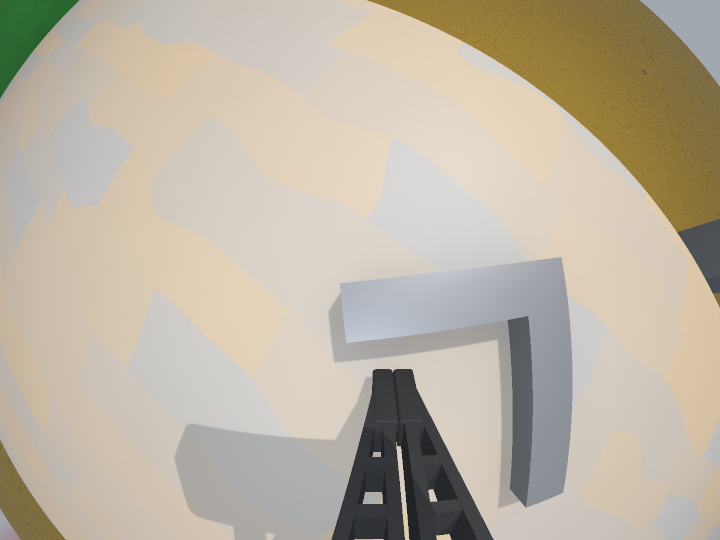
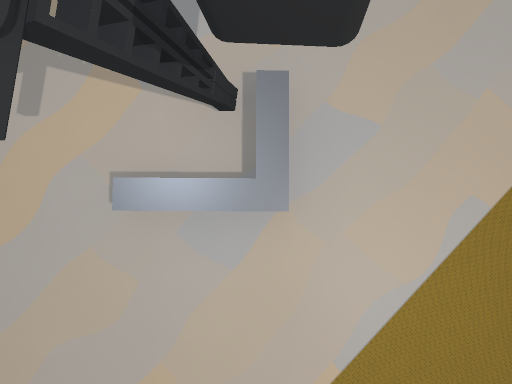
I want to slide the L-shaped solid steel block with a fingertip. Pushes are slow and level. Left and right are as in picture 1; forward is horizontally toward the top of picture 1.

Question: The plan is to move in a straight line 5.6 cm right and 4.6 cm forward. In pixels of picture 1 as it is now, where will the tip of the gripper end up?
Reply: (524, 260)

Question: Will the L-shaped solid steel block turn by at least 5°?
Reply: Yes.

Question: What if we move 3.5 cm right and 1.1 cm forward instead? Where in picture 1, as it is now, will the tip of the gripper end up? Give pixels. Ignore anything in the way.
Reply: (482, 349)

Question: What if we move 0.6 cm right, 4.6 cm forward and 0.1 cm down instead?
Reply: (408, 260)
